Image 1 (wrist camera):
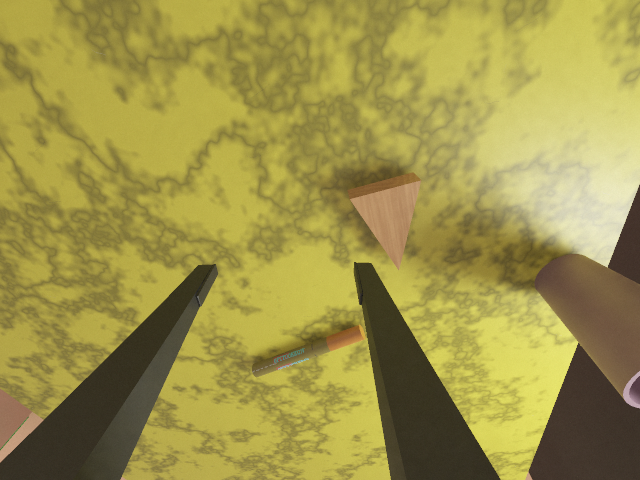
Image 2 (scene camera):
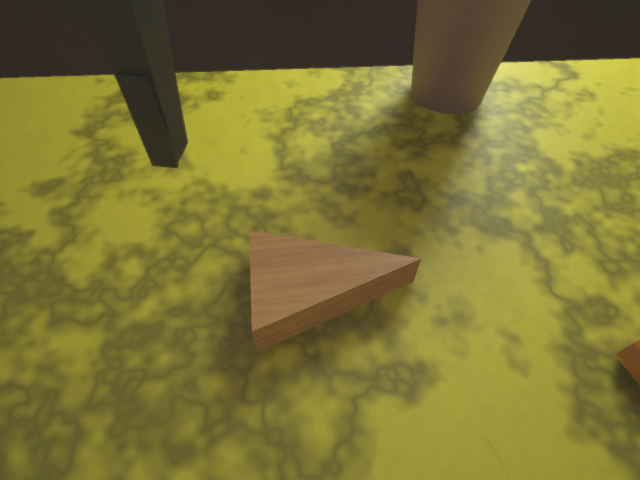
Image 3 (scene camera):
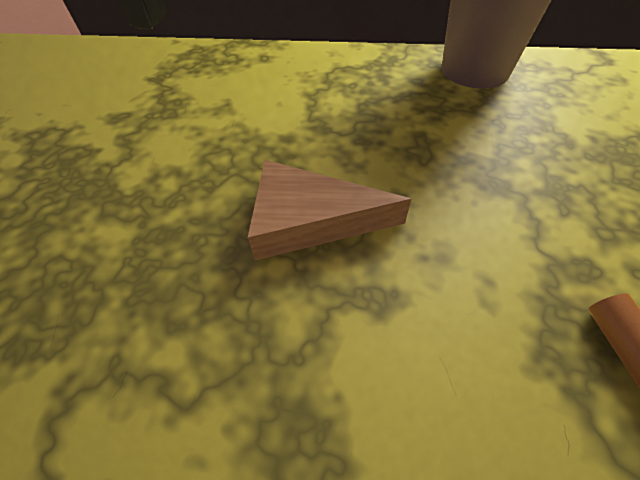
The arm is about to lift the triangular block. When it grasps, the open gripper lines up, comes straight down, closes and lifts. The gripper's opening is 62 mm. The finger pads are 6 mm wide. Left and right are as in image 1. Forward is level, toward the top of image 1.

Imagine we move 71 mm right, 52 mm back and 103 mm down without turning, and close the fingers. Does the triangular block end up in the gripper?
Yes.
